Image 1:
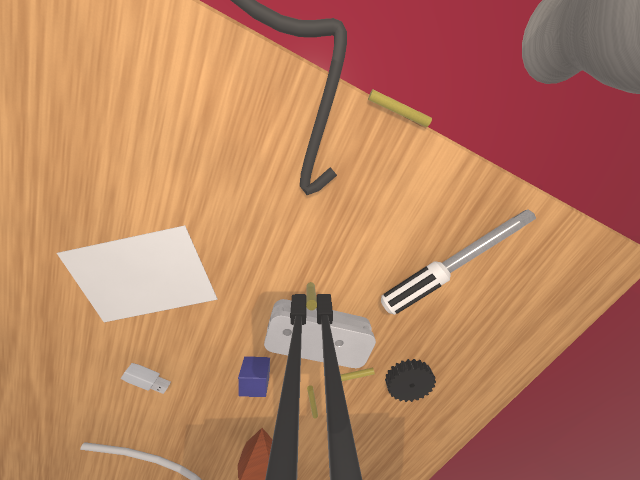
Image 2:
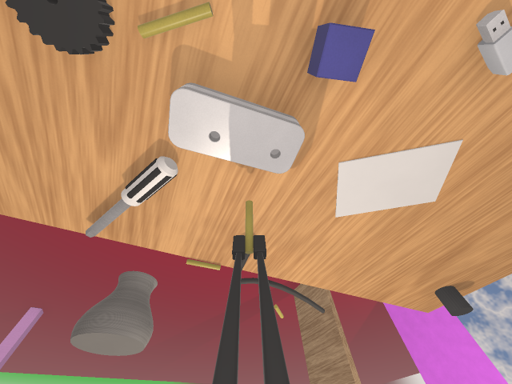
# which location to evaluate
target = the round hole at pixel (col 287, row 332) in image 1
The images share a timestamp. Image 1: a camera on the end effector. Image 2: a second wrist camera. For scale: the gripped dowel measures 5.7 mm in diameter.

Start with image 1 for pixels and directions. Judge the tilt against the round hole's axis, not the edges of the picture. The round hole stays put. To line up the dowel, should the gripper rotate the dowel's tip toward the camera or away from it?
Rotate the tip 19° toward the camera.
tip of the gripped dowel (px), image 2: (249, 202)
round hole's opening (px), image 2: (275, 154)
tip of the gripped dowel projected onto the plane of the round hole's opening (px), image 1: (310, 285)
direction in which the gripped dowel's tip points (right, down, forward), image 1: [-0.05, -0.06, 1.00]
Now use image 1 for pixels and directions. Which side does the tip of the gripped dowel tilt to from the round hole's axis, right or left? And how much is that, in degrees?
right, 1°
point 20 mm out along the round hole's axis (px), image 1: (284, 354)
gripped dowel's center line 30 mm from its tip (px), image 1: (311, 299)
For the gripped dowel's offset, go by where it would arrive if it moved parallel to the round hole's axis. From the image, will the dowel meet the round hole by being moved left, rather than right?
Yes
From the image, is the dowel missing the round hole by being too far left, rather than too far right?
No
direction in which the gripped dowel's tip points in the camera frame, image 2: [-0.02, -0.82, 0.57]
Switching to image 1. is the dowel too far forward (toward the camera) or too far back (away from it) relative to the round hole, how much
too far forward, 42 mm
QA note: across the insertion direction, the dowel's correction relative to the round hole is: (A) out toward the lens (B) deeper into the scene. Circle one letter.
B
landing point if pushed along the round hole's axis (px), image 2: (249, 201)
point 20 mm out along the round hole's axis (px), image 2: (279, 169)
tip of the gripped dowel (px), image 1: (310, 286)
